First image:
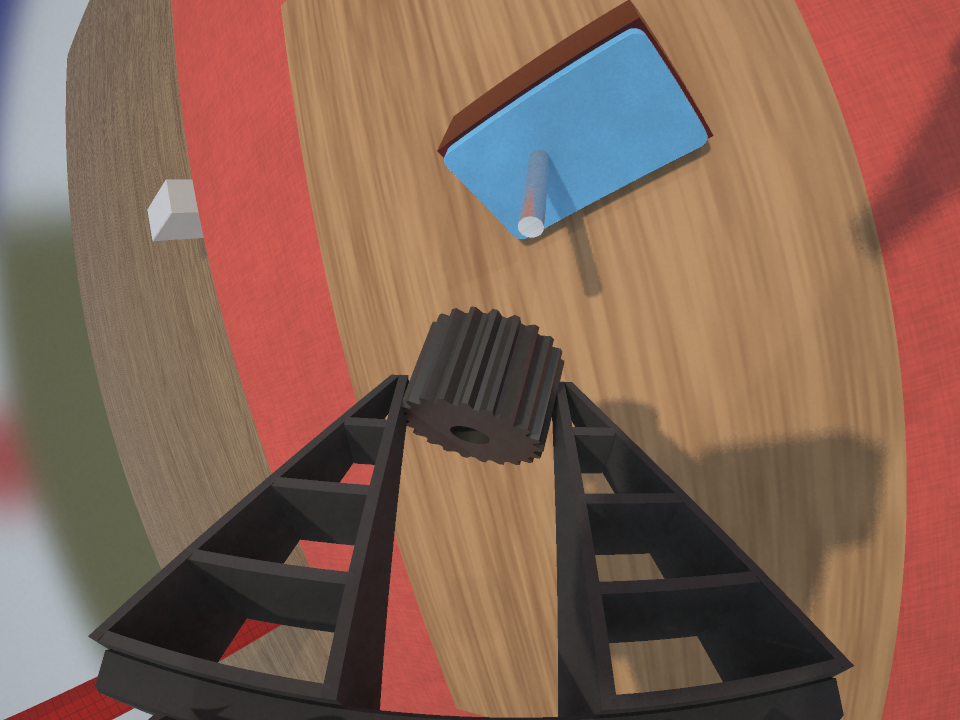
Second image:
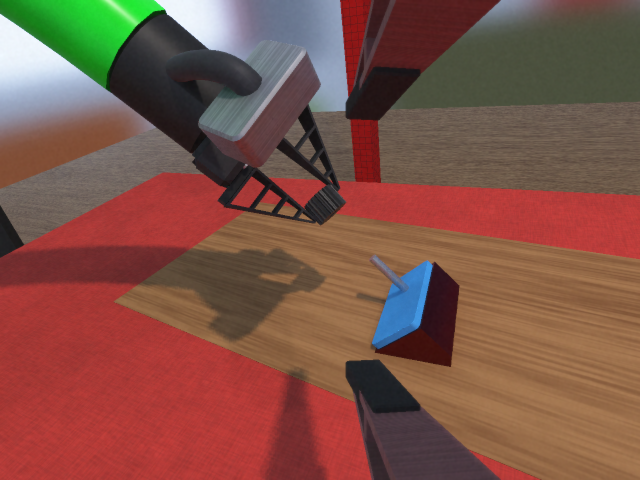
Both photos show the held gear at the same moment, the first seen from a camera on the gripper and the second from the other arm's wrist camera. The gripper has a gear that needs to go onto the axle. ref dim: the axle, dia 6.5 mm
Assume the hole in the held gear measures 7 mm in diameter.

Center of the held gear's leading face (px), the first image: (496, 349)
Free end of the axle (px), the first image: (530, 227)
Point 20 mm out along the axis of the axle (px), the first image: (523, 280)
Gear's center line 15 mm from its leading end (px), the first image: (473, 422)
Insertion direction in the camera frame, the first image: [0.13, -0.77, 0.62]
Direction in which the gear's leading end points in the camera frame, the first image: [0.26, -0.84, 0.47]
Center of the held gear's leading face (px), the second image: (333, 213)
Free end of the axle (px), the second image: (371, 257)
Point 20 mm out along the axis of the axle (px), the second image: (352, 239)
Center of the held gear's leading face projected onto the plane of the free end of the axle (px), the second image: (376, 254)
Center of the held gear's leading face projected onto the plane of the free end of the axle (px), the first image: (518, 214)
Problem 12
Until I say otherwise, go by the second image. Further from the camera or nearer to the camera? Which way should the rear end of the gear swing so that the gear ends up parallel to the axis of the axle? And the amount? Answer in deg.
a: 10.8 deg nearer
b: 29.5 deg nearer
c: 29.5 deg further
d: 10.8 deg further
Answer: a
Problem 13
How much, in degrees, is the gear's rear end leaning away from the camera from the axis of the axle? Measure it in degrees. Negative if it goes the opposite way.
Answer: 10.8
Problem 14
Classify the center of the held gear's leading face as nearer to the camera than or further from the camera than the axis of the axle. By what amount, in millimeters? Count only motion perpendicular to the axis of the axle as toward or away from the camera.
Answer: Nearer, 2.7 mm
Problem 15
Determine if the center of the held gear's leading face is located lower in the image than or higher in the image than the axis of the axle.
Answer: Higher
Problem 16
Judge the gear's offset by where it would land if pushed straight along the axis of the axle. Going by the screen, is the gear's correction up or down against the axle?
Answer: The correction is down on the screen.
